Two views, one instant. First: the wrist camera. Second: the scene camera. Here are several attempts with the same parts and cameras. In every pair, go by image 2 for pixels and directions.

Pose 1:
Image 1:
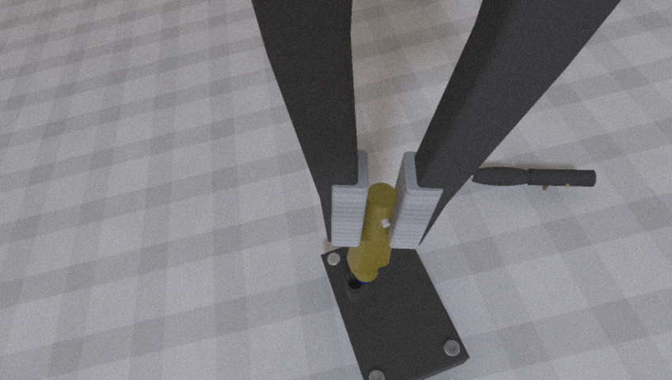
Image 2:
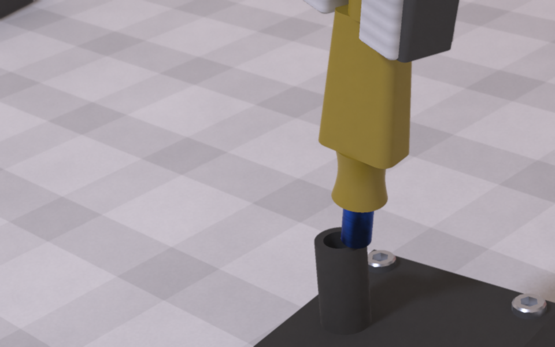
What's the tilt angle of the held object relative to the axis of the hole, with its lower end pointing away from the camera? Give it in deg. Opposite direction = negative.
6.4

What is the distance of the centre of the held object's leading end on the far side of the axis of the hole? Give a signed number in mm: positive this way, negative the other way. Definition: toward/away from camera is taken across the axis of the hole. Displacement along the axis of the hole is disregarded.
-2.6
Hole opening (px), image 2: (340, 239)
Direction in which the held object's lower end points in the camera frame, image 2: [-0.03, 0.84, 0.55]
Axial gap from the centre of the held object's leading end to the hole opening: 1.2 mm

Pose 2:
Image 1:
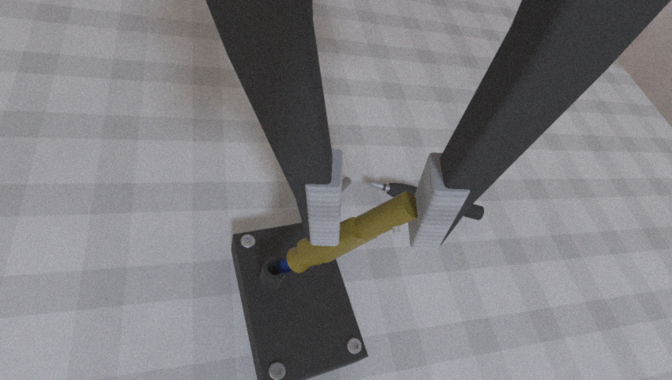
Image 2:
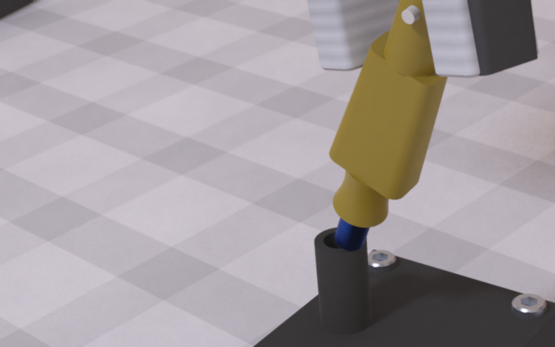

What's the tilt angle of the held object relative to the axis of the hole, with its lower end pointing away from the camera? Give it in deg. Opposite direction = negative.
21.5

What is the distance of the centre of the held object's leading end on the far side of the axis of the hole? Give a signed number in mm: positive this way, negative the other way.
-2.3
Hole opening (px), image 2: (340, 239)
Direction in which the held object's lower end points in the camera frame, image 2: [-0.17, 0.66, 0.73]
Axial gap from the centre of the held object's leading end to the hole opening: 1.3 mm

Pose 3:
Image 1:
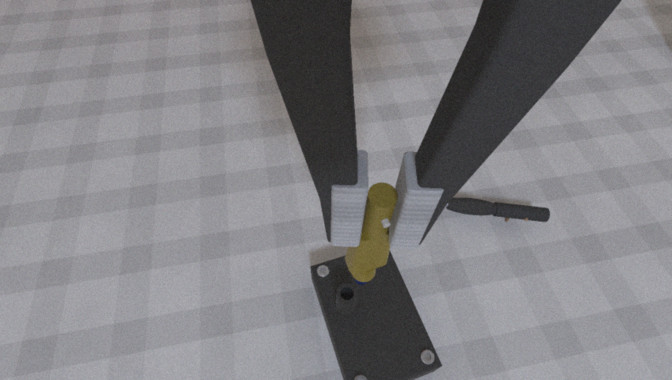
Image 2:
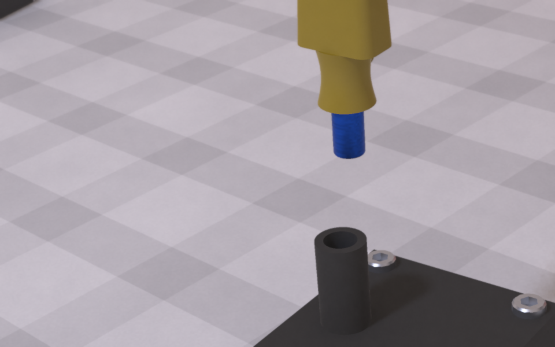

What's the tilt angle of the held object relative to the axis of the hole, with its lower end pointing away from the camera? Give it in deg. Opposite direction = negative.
1.1

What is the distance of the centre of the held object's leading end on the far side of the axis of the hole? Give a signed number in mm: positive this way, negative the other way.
-4.3
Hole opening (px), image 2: (340, 239)
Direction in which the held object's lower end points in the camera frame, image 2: [0.07, 0.88, 0.47]
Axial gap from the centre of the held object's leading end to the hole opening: 19.7 mm
